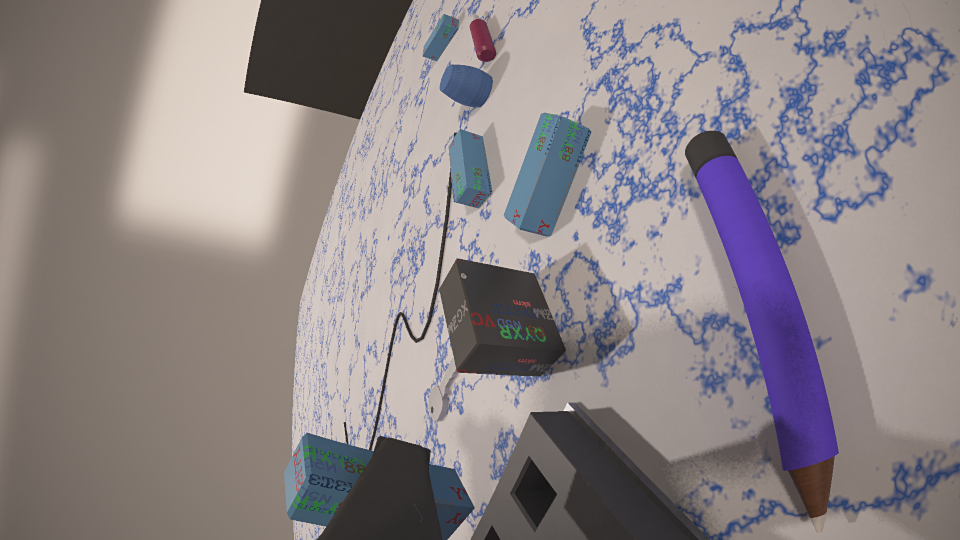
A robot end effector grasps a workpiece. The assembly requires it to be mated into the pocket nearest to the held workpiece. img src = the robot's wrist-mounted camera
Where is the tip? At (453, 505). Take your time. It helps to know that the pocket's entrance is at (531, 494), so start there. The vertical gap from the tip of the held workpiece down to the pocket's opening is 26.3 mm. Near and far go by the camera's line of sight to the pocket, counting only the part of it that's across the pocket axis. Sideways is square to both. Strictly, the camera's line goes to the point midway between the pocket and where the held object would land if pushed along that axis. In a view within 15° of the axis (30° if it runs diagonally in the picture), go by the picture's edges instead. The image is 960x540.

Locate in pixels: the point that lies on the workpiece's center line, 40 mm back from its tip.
(316, 480)

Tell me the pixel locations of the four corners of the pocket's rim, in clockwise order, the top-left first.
(529, 459), (554, 494), (534, 528), (512, 493)

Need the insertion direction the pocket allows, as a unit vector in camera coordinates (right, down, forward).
[0.87, 0.16, 0.46]

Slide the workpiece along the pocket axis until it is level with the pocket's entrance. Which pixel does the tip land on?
(530, 496)

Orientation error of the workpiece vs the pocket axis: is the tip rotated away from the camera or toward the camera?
away

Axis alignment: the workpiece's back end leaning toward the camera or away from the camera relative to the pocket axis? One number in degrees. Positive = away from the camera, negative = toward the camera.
-13
